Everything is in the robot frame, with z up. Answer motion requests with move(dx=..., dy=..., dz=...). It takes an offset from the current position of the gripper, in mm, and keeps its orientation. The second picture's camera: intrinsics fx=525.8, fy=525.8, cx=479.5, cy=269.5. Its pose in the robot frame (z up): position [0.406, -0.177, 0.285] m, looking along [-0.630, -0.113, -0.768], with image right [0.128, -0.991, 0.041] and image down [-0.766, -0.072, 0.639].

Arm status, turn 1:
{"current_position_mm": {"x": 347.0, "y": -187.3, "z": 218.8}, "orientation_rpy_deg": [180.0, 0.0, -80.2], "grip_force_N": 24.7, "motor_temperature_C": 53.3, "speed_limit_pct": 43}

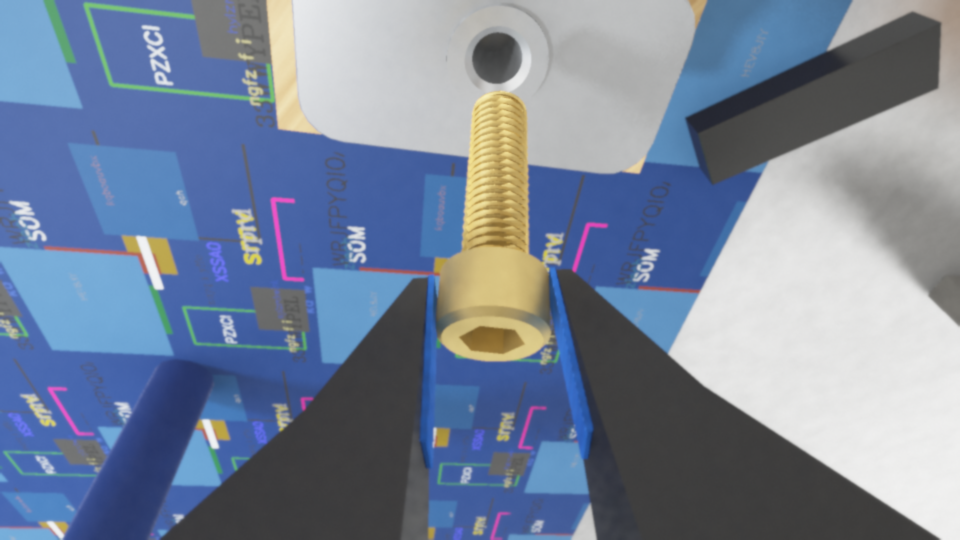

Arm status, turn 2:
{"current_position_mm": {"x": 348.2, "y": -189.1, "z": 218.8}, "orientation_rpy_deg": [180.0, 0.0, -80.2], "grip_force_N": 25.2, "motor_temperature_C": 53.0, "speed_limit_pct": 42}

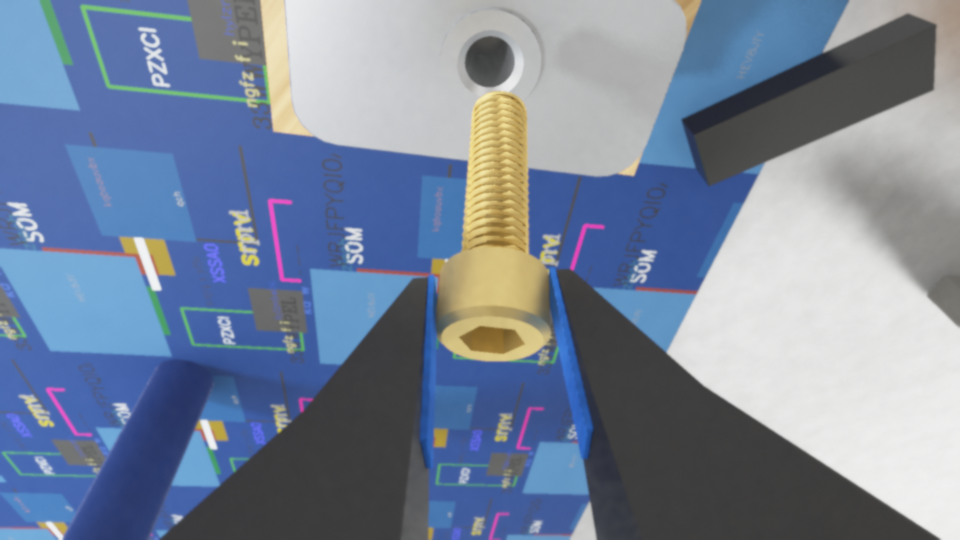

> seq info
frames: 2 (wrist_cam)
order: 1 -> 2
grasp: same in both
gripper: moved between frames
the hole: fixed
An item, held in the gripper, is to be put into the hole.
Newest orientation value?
[180.0, 0.0, -80.2]
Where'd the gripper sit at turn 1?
{"x": 347.0, "y": -187.3, "z": 218.8}
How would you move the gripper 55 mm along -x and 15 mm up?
move(dx=-55.0, dy=0.0, dz=15.0)
